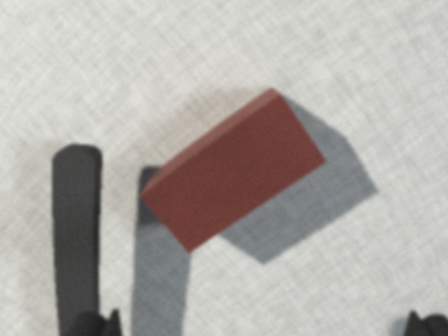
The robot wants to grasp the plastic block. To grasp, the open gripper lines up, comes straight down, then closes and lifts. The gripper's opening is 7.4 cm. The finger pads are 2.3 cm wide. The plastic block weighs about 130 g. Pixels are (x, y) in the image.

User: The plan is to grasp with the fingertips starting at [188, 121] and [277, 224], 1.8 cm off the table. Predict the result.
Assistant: It's held firmly, and lifts cleanly.
